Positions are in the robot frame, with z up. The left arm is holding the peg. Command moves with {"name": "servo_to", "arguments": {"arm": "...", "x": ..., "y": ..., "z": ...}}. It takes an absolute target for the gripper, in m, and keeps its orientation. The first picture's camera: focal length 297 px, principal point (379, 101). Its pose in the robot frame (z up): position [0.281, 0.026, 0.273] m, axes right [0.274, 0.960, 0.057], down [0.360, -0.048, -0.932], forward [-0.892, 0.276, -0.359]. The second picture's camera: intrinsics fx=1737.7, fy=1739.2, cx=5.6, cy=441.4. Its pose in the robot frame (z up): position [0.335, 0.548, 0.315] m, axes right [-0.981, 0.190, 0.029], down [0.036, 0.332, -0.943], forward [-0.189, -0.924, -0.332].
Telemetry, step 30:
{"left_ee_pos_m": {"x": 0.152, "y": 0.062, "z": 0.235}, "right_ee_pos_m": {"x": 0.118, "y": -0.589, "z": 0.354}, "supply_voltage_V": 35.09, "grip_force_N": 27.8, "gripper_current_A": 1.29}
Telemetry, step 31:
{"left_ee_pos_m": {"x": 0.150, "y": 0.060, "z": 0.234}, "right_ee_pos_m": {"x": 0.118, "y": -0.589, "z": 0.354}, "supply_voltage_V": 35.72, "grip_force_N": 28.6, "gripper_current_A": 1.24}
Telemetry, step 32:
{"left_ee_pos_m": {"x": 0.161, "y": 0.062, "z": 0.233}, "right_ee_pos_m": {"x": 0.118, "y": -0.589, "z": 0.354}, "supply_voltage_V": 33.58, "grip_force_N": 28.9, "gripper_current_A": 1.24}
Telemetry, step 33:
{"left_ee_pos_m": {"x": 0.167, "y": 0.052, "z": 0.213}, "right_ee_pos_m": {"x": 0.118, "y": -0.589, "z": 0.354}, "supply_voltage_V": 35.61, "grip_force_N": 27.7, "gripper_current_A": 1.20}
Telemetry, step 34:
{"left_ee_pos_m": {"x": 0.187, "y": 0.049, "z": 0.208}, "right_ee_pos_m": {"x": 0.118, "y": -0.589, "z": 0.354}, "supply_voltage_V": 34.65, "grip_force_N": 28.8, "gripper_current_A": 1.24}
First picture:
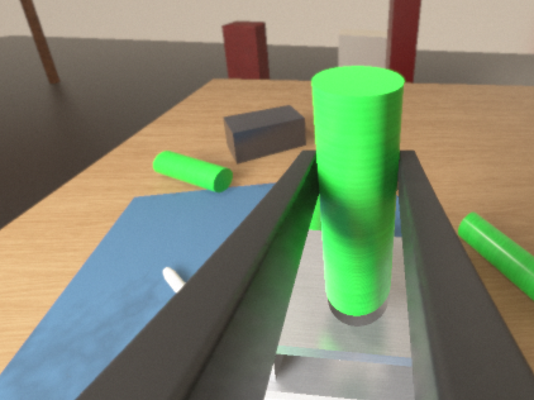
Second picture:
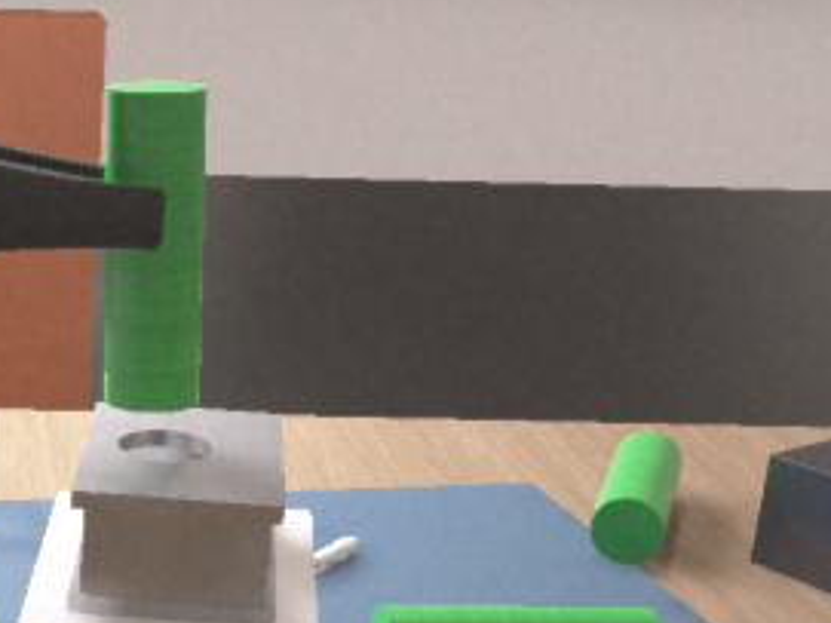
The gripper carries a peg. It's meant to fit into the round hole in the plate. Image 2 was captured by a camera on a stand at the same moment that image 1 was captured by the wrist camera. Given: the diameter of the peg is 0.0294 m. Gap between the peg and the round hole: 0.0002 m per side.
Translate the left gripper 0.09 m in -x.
{"name": "servo_to", "arguments": {"arm": "left", "x": 0.097, "y": 0.049, "z": 0.208}}
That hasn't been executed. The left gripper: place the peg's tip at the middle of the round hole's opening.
{"name": "servo_to", "arguments": {"arm": "left", "x": 0.182, "y": 0.051, "z": 0.193}}
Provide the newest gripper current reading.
1.24 A
